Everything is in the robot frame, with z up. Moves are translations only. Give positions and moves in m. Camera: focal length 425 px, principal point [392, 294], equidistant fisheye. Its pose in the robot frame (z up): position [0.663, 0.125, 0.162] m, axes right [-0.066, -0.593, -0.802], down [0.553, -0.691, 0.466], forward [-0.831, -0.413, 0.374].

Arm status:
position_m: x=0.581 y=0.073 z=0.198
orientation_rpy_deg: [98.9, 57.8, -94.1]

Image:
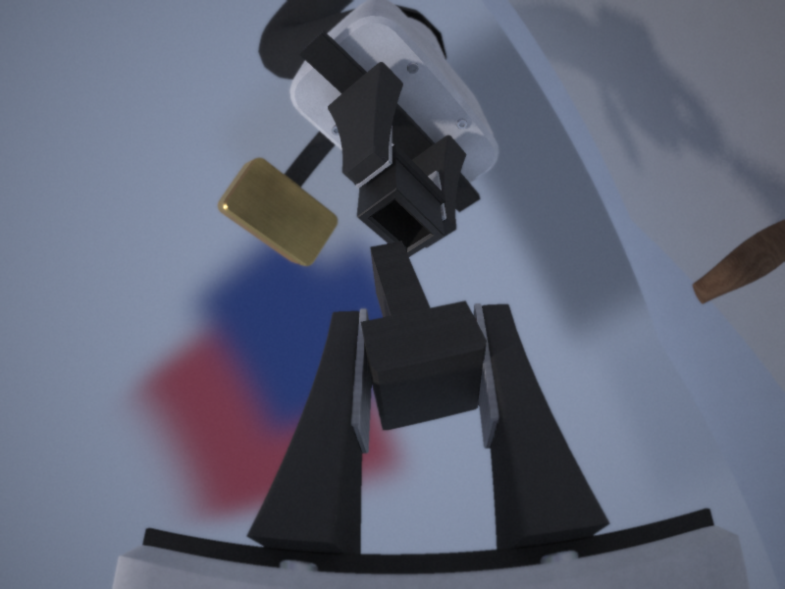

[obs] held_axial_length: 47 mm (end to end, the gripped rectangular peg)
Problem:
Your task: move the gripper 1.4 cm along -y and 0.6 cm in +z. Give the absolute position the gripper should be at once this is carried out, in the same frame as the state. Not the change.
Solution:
x=0.581 y=0.059 z=0.204
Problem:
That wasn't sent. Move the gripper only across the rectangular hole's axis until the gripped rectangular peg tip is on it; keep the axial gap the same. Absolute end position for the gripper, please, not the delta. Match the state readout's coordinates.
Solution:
x=0.582 y=0.074 z=0.192
